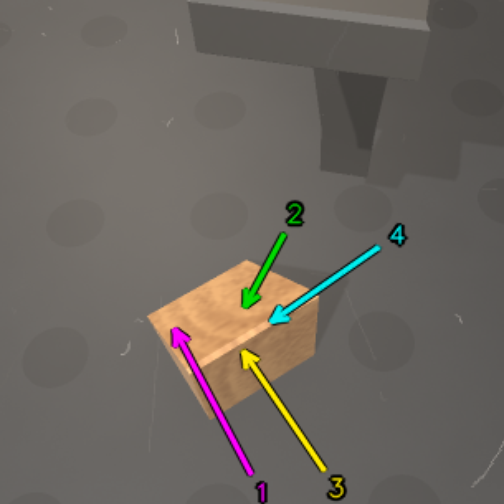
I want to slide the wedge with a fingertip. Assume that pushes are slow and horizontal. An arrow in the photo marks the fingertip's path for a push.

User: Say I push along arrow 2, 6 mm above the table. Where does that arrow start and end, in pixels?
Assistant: From (283, 235) to (245, 305)

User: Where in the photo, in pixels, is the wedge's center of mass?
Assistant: (235, 333)

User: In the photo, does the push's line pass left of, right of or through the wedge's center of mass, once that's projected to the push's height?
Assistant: Left of it

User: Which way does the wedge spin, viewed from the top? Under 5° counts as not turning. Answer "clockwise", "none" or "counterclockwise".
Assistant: counterclockwise
